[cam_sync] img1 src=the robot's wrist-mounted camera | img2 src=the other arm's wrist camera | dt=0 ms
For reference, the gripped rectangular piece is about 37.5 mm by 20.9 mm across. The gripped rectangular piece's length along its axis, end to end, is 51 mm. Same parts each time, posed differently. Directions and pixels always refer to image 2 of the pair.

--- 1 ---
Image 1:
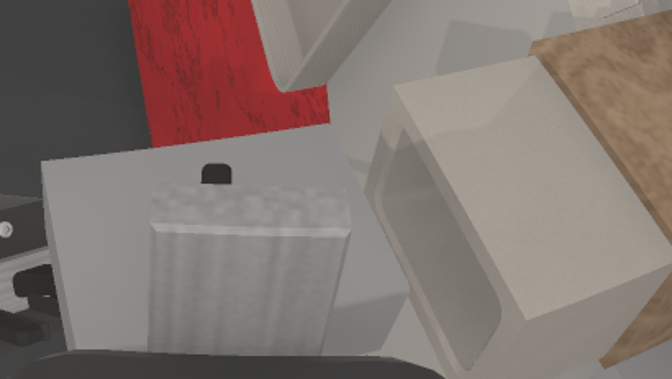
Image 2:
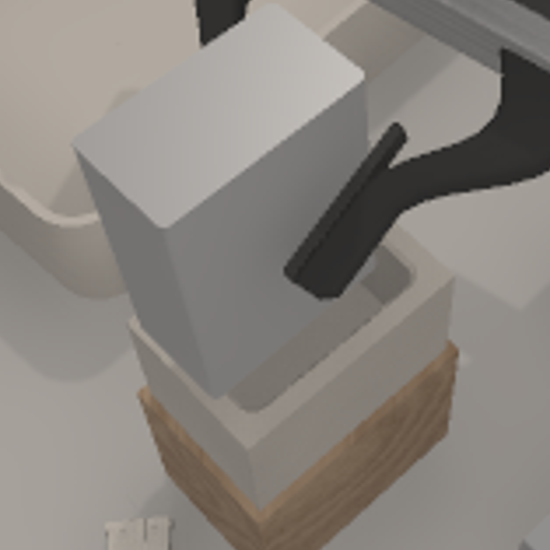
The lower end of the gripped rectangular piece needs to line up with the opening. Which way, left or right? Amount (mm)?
right, 5.8 mm

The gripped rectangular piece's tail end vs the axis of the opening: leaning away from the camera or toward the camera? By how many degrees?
away, 2.3°

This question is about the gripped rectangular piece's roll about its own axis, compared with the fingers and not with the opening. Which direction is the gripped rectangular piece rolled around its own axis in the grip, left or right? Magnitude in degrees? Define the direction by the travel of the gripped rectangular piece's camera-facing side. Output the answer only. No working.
left, 8.0°

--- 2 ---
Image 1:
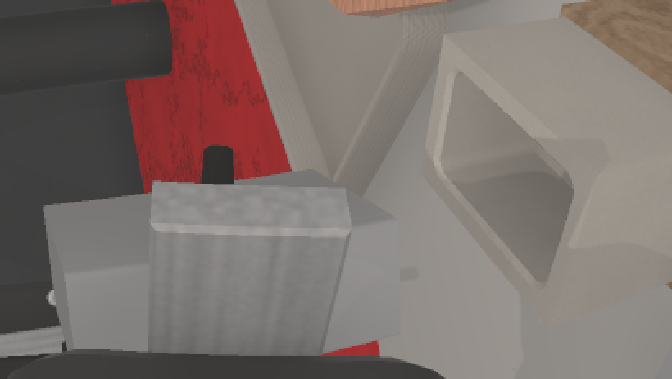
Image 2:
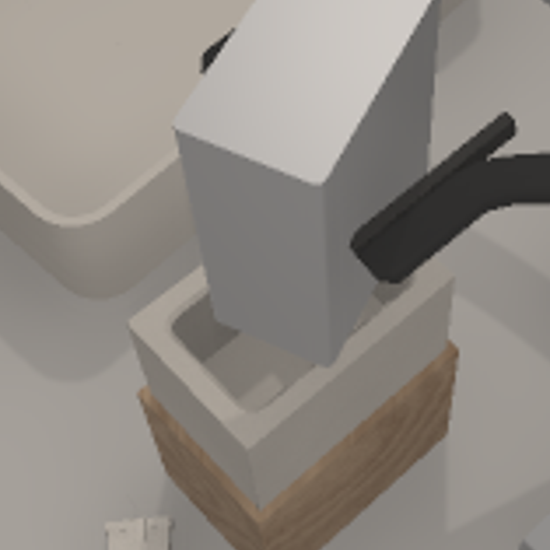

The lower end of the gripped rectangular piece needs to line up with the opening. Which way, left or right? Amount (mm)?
left, 5.9 mm

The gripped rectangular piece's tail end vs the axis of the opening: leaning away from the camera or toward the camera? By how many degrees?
0.0°

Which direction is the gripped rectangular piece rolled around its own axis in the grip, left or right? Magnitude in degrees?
right, 28.3°

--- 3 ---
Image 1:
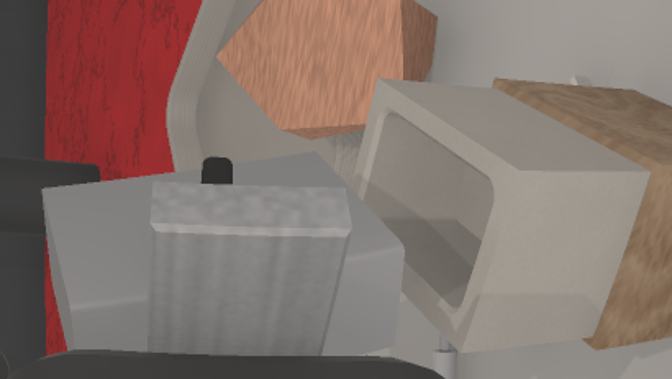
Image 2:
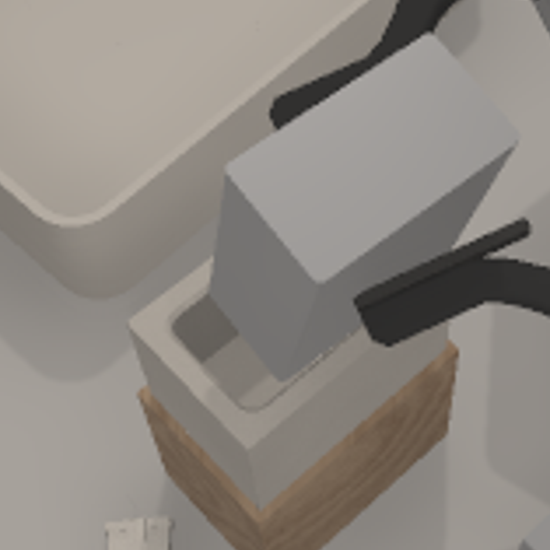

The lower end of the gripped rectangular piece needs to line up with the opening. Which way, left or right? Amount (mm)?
left, 6.7 mm

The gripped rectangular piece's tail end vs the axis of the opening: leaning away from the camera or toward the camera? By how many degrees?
toward, 10.5°

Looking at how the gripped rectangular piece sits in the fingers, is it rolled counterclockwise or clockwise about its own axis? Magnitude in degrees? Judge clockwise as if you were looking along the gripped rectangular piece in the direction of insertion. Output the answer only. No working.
counterclockwise, 15.1°

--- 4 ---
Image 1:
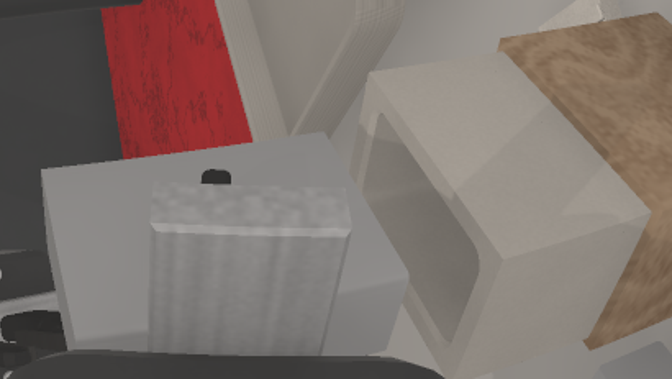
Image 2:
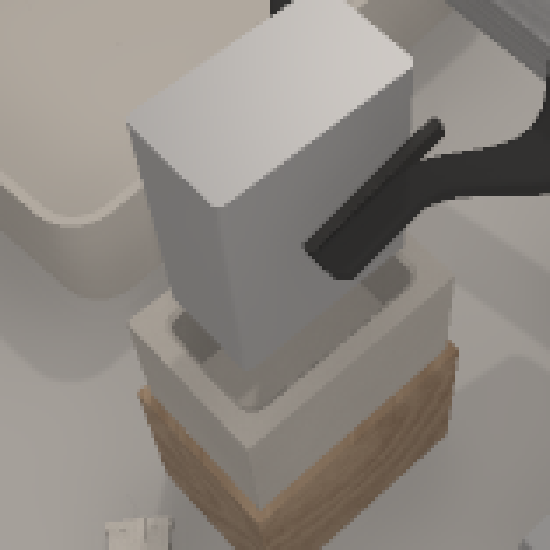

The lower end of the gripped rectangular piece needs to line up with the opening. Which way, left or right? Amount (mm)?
0.0 mm

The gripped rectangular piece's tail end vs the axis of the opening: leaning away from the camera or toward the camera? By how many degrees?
0.0°

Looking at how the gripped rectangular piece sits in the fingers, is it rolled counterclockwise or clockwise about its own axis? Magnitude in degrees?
0.0°

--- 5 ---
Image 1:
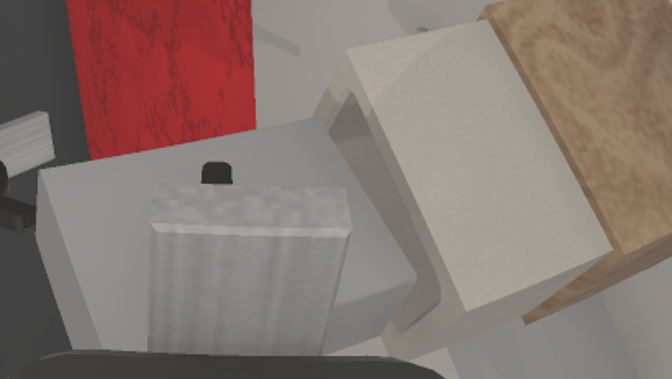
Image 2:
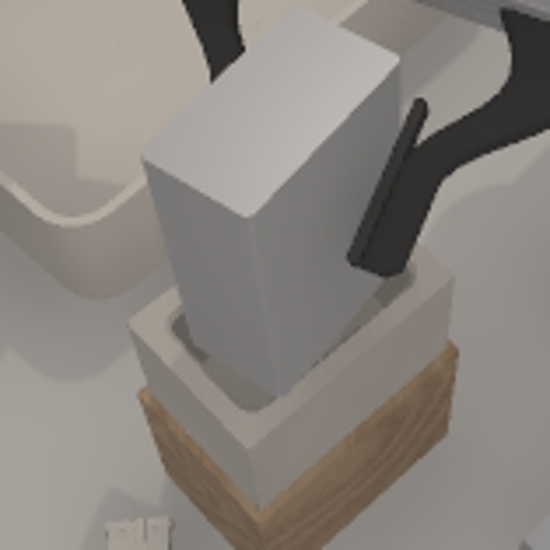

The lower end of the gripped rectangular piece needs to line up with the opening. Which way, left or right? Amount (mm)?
left, 1.4 mm

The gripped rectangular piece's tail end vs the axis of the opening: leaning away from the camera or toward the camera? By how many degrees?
away, 5.4°

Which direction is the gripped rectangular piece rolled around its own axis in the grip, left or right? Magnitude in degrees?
left, 10.6°

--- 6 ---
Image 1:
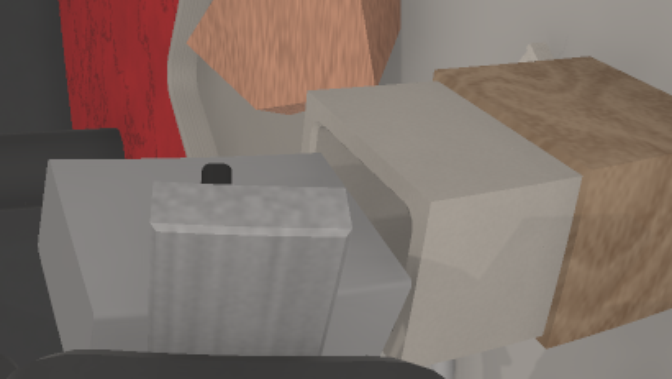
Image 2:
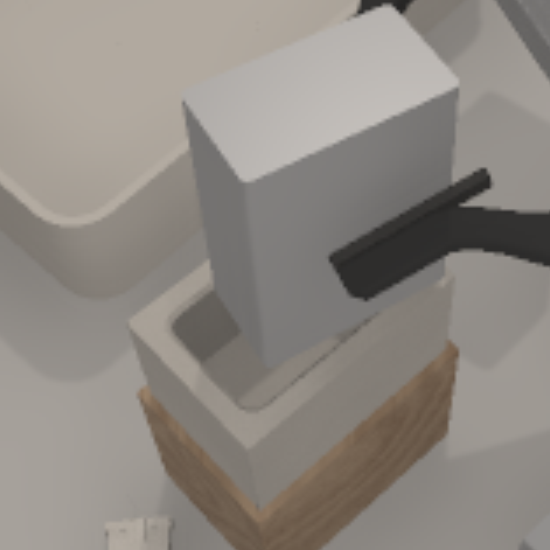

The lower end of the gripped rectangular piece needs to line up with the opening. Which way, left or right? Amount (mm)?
left, 6.9 mm

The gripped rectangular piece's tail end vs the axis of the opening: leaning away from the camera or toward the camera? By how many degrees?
away, 5.5°

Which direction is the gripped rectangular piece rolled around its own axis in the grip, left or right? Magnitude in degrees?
right, 3.9°
